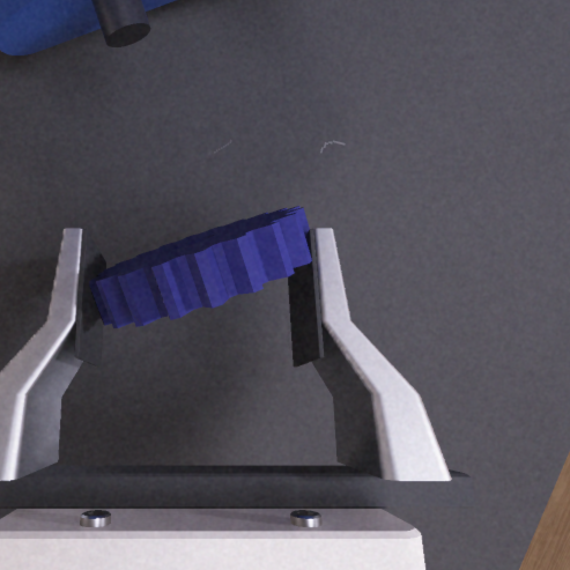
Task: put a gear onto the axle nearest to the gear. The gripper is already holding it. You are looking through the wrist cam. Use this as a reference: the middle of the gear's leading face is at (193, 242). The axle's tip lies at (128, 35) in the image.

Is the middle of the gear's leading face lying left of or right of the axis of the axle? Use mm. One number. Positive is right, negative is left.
-0.9
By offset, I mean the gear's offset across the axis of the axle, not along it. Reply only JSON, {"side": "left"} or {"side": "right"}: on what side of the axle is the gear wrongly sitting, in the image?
{"side": "left"}
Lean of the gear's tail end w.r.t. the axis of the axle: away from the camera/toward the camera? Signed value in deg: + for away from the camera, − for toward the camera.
0
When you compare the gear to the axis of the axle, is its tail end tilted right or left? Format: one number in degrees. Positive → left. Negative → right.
0
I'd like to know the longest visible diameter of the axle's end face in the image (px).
47 px
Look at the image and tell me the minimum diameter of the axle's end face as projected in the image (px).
19 px
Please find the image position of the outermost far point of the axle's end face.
(131, 44)
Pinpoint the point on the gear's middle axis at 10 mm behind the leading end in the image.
(206, 282)
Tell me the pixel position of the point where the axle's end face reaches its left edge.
(106, 43)
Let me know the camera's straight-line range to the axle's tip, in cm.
10.8 cm
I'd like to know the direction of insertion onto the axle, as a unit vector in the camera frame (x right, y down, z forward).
[-0.32, -0.93, -0.16]
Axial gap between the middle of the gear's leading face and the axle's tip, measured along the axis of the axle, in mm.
46.0 mm
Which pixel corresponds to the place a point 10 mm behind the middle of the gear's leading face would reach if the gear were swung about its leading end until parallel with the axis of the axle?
(206, 282)
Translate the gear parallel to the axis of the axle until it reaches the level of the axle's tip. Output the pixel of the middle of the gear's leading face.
(123, 36)
